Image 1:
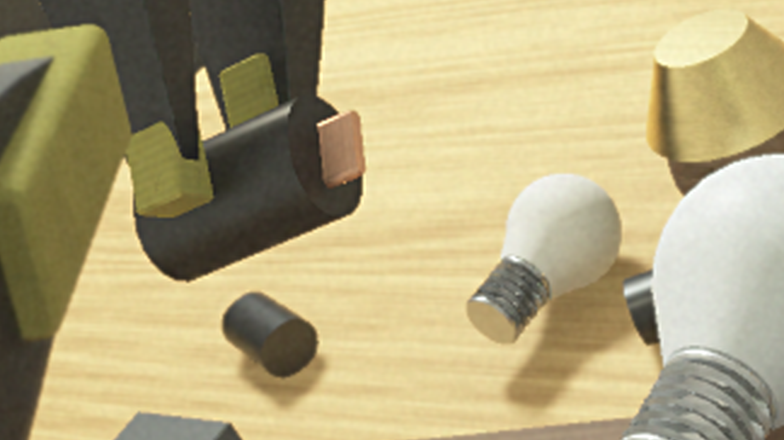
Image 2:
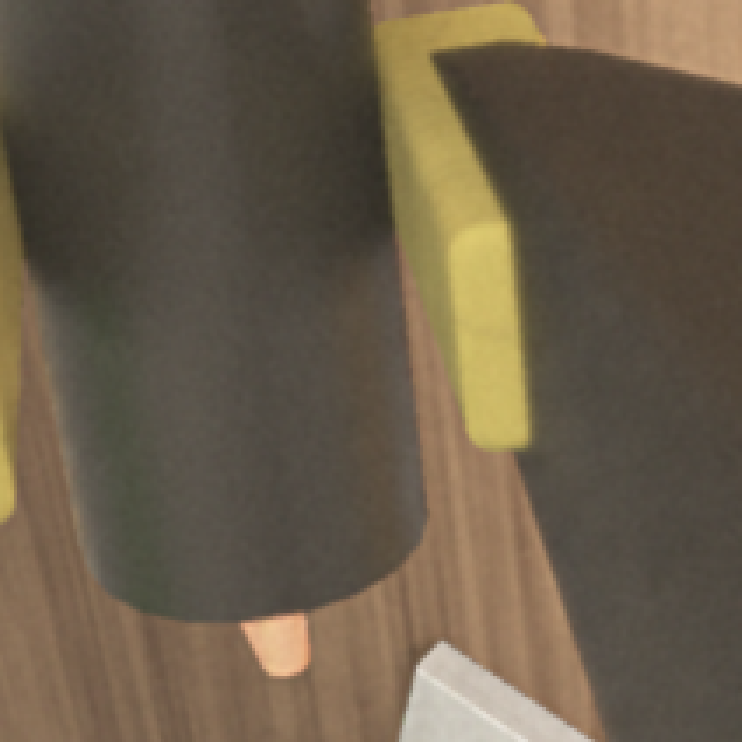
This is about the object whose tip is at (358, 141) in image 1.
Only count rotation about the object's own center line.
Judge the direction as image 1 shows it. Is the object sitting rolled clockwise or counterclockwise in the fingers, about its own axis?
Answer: clockwise
